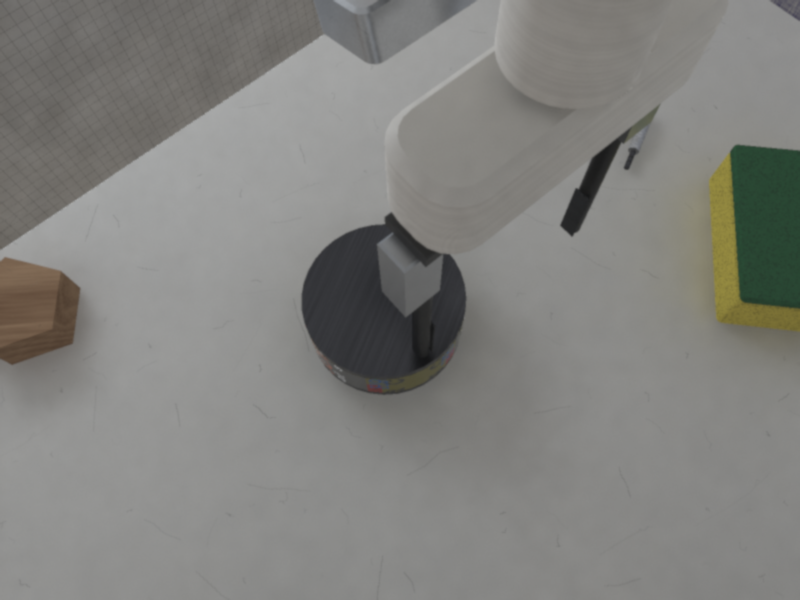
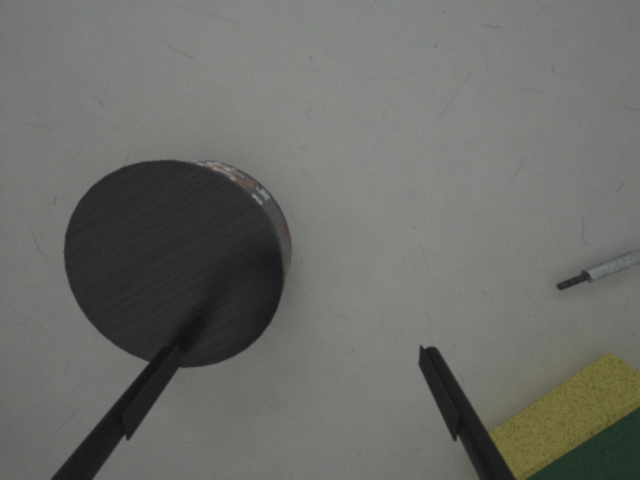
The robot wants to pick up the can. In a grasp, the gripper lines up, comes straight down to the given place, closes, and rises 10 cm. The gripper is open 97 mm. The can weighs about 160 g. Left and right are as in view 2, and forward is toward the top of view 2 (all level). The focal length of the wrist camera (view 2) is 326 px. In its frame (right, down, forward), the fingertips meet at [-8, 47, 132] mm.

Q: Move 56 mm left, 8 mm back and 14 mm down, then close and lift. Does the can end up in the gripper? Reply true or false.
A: false

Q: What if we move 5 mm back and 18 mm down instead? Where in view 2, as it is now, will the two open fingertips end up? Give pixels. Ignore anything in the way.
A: [197, 341] and [407, 341]

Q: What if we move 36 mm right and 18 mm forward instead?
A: [265, 315] and [514, 315]
